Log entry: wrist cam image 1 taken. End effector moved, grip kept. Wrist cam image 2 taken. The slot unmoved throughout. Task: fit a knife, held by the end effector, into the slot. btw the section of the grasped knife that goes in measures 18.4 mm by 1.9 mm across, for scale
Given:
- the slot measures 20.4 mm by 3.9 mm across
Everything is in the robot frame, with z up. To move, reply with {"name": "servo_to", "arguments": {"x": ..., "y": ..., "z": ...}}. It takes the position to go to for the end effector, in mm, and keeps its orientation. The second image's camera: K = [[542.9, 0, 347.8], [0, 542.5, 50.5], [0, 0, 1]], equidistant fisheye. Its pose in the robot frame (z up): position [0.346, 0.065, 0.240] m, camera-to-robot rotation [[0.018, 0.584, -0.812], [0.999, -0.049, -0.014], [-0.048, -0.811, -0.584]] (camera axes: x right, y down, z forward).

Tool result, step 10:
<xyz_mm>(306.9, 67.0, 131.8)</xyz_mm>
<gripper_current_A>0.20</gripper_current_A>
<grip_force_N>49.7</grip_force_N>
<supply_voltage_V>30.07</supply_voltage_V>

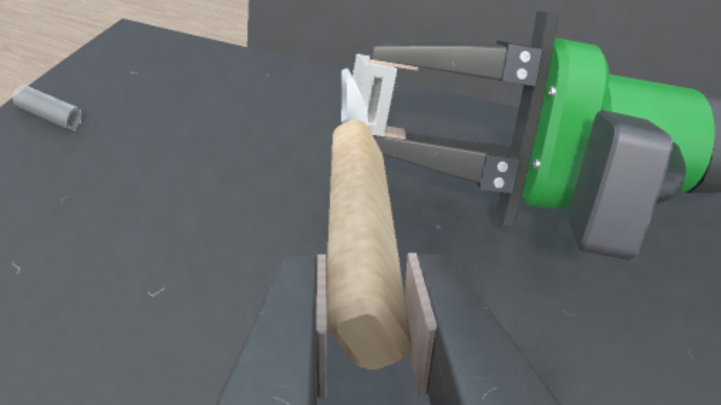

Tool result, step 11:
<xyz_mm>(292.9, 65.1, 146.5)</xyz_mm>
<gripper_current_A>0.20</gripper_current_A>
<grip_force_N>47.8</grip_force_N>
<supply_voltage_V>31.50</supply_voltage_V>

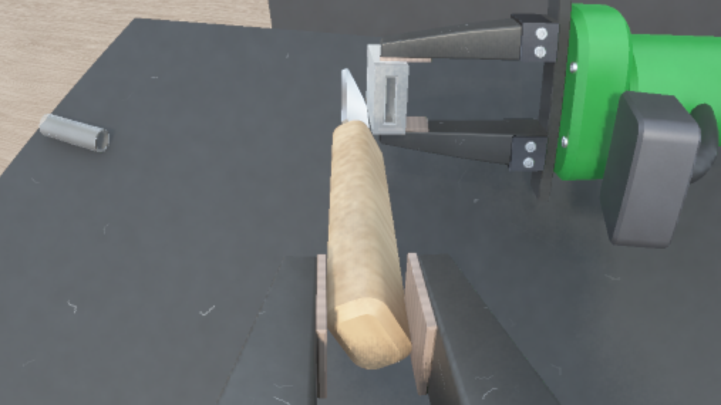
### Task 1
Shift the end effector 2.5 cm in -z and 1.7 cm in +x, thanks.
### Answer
{"name": "servo_to", "arguments": {"x": 309.9, "y": 65.1, "z": 121.5}}
